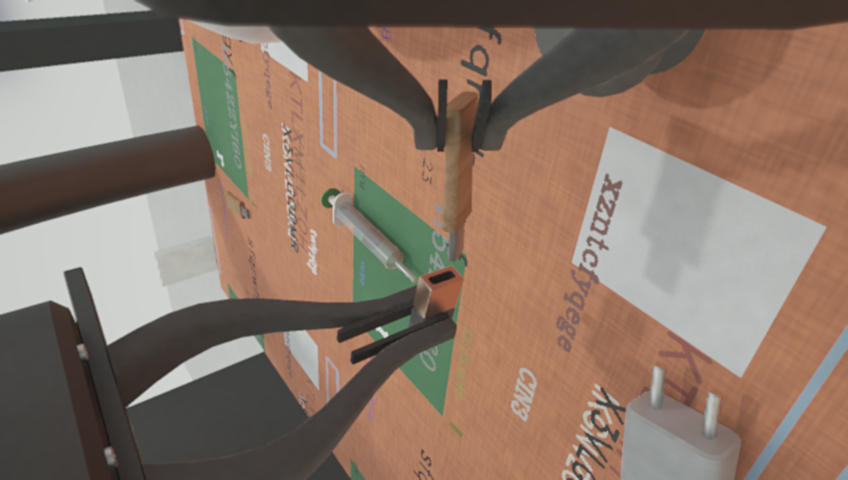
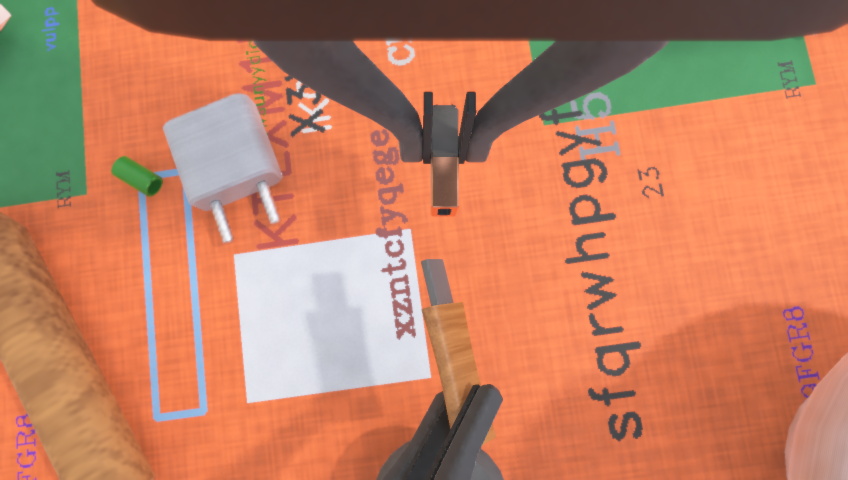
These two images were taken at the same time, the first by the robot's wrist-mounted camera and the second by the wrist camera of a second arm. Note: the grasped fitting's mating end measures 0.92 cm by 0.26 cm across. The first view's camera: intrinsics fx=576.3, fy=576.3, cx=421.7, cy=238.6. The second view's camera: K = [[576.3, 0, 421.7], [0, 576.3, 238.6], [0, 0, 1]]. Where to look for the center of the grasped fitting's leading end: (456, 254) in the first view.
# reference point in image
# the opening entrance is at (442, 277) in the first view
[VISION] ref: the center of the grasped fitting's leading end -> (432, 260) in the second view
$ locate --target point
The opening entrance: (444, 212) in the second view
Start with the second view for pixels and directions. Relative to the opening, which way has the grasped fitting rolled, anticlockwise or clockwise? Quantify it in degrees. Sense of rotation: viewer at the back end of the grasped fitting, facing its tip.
34 degrees anticlockwise

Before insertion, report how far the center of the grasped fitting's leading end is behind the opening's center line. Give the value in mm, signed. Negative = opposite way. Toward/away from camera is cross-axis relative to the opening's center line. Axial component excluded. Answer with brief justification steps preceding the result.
The second view: tip at (432, 260), opening at (444, 212)
The first view: tip at (456, 254), opening at (442, 277)
Let g be the gap along the axis, d the offset away from the second view's camera, and s the offset to the right in the second view
s ≈ -3.6 mm
In the second view it looks 13.7 mm out along the axis: 0.98 g + 0.19 d = 13.7
In the first view it looks 2.5 mm across the axis (right is positive): 0.69 d - 0.72 s = 2.5
Solving: g = 14.0 mm, d = -0.1 mm
Answer: -0.1

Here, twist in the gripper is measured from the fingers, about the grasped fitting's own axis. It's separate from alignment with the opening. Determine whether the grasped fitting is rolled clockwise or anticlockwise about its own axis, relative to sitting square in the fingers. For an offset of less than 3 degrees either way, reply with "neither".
clockwise

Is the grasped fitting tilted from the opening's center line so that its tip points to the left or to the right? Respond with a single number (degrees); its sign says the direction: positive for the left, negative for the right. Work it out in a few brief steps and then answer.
Tip at (432, 260)
30 mm back along its center line: (457, 364)
If it were straight, that would be at (432, 367)
The difference has a component of 24.7 px to the right
At about 3.61 px/mm, that's 24.7 / 3.61 = 6.8 mm
Its back end leans asin(6.8 / 30) = 13° that way, so its tip points to the left
Answer: +13

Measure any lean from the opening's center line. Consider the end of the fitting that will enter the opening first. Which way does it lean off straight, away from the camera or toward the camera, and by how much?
Away from the camera, 2°

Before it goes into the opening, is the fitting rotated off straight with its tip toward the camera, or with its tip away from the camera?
It's rotated with its tip away from the camera.
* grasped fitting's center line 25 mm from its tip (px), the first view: (458, 185)
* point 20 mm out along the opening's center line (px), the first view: (453, 234)
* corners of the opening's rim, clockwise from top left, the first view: (427, 278), (450, 269), (456, 276), (432, 285)
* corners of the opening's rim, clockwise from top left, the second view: (438, 208), (451, 208), (449, 215), (437, 215)
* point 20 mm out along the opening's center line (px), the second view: (444, 281)
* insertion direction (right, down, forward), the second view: [0.00, -0.99, 0.14]
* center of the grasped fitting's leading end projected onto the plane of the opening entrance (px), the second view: (431, 212)
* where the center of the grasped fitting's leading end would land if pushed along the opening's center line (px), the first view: (447, 284)

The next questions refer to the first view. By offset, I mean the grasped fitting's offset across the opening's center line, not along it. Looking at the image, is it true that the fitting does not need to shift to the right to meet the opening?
Yes

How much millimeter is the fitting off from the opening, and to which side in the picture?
2.5 mm to the right

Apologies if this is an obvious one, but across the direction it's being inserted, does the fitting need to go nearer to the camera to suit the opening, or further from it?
further
